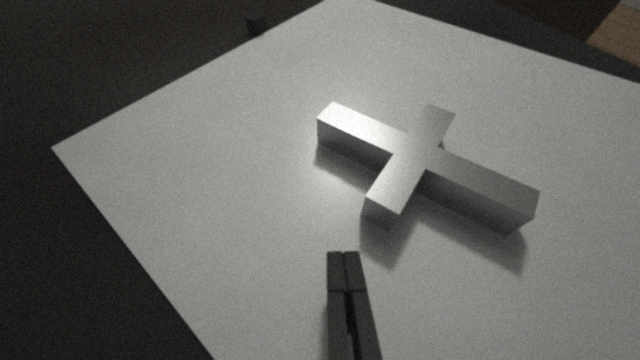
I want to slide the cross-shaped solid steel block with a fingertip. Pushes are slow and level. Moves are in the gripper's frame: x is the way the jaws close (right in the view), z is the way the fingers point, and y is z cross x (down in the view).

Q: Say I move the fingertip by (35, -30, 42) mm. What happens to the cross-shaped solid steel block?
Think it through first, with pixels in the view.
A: The push goes from (342, 271) to (391, 188).
In the view, it goes mostly up.
The center of mass is at (410, 162).
The push's line passes through the center of mass.
Pushing up, through the center of mass, slides it with almost no turn.
Answer: It slides along with almost no turn.

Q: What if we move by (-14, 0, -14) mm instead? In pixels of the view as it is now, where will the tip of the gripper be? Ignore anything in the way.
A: (314, 291)

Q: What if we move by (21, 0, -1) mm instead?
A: (383, 273)
